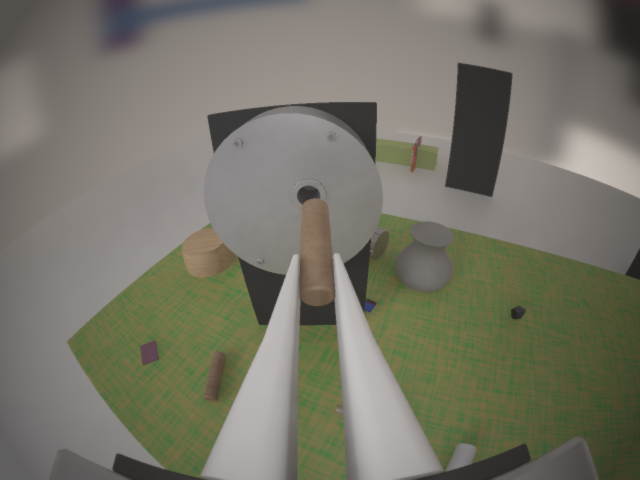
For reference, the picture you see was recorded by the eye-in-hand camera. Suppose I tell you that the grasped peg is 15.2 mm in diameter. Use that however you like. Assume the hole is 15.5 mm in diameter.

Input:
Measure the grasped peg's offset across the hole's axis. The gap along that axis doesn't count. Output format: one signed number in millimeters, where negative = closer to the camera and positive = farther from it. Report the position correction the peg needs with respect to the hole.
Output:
7

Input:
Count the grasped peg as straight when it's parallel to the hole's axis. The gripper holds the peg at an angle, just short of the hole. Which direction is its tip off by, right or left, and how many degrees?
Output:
Left, 3 degrees

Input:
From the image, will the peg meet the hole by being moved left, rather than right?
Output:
Yes

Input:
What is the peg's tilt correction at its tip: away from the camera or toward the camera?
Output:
The tip needs 11° away from the camera.

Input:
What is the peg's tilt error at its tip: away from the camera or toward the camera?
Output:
The tip is off by 11° toward the camera.

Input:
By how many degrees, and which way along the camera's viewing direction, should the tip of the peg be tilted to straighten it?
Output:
11° away from the camera
